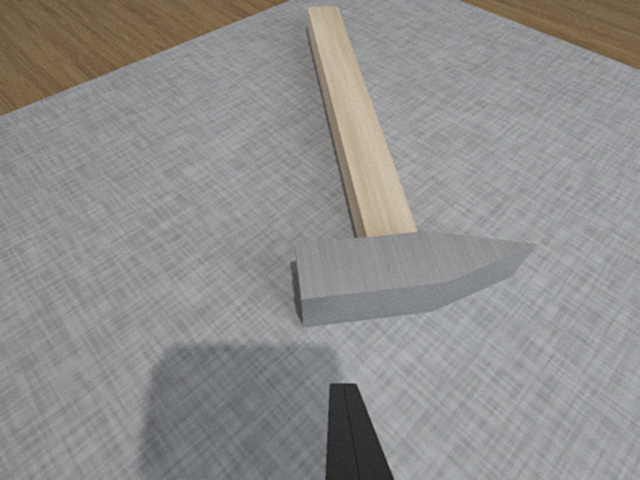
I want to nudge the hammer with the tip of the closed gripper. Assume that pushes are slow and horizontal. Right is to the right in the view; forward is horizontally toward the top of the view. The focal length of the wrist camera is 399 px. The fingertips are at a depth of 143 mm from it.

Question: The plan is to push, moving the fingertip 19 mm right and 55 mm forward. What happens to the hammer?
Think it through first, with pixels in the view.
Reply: The push goes from [342, 388] to [380, 260].
In the view, it goes mostly up.
The center of mass is at [384, 245]. Projected to the push's height, it's at [386, 234].
The push's line passes through the center of mass.
Pushing up, through the center of mass, slides it with almost no turn.
Answer: It slides along with almost no turn.

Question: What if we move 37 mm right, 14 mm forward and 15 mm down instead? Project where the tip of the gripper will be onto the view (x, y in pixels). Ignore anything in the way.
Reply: [428, 364]

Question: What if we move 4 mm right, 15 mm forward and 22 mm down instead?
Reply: [347, 368]

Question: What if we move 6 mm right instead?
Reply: [358, 388]

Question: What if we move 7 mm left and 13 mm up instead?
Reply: [322, 376]
